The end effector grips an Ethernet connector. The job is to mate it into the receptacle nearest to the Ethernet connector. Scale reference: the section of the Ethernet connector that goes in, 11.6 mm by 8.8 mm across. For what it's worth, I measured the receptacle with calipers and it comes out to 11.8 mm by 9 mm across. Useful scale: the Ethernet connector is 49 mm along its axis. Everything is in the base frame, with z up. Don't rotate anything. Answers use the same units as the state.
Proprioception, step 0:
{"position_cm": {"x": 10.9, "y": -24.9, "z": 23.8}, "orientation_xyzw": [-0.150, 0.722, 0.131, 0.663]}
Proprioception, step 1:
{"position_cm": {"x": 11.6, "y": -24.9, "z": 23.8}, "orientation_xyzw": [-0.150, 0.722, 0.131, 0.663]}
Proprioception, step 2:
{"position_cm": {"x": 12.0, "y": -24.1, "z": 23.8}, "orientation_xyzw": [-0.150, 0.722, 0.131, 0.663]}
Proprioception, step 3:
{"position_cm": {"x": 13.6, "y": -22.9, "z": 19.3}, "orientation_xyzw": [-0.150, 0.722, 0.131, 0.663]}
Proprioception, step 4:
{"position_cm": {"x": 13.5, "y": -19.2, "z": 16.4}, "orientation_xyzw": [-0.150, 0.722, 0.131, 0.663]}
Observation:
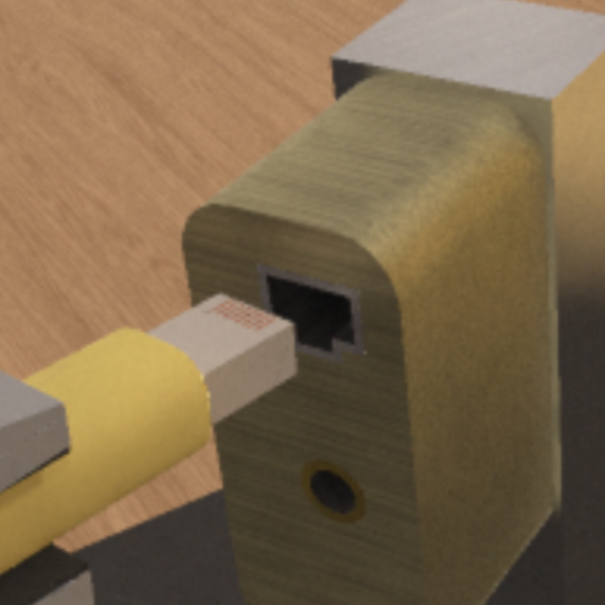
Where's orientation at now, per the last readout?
[-0.150, 0.722, 0.131, 0.663]
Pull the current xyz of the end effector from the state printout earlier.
{"x": 13.5, "y": -19.2, "z": 16.4}
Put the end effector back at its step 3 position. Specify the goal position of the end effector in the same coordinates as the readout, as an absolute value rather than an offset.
{"x": 13.6, "y": -22.9, "z": 19.3}
